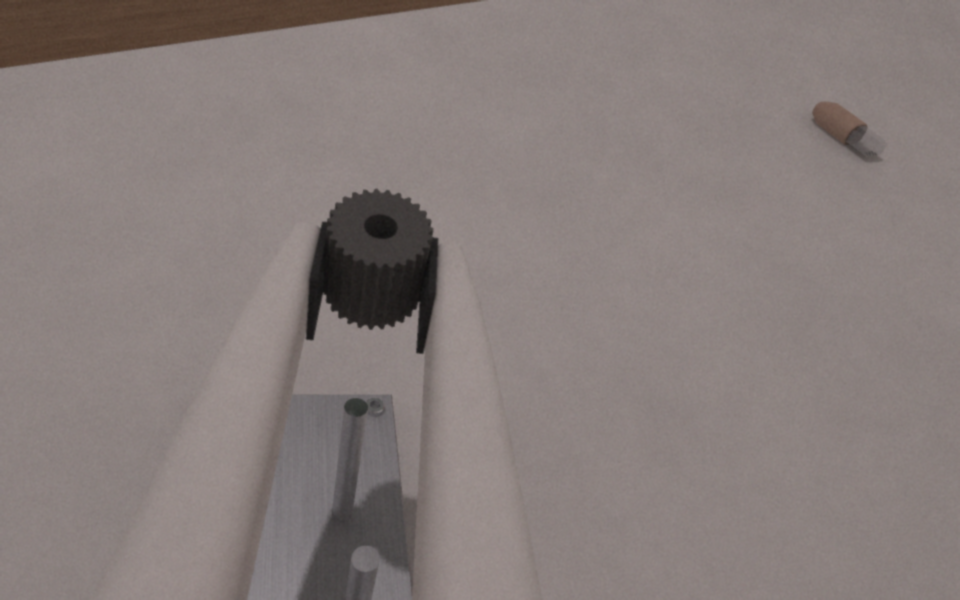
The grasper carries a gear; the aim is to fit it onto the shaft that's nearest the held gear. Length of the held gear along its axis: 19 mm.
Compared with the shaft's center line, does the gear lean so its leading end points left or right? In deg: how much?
0°
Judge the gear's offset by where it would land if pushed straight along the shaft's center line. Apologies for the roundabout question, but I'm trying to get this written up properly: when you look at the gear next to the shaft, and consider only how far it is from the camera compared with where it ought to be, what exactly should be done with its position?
Move it closer to the camera
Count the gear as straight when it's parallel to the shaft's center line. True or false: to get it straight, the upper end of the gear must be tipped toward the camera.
False
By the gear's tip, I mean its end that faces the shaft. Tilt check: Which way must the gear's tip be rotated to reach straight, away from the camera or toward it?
The tip must be rotated 9° toward the camera.
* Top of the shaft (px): [356, 407]
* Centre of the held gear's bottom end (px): [372, 290]
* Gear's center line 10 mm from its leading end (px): [376, 258]
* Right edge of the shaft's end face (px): [368, 408]
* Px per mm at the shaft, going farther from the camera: 3.7
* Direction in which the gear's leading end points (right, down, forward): [-0.19, 0.61, 0.77]
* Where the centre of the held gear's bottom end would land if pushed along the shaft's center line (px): [361, 369]
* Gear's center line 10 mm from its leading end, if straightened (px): [377, 253]
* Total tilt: 9°
